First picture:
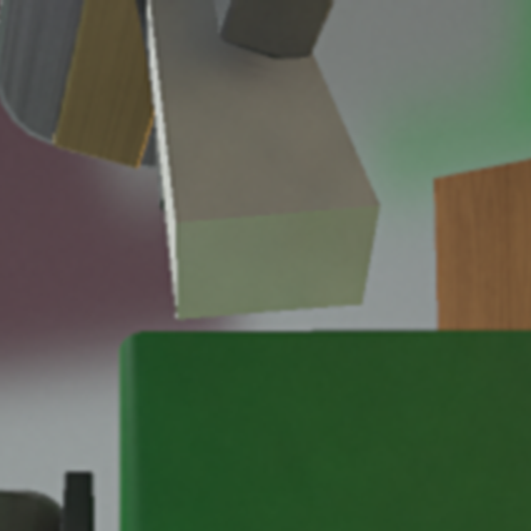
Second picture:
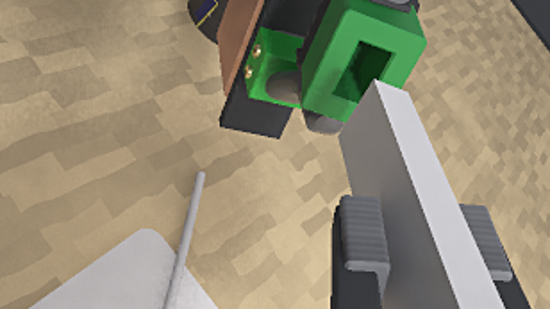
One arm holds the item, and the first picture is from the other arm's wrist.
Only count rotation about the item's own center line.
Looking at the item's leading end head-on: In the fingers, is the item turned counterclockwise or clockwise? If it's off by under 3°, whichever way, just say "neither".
Counterclockwise

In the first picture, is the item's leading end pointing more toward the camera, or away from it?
Toward

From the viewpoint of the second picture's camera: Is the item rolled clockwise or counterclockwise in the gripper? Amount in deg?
21° clockwise
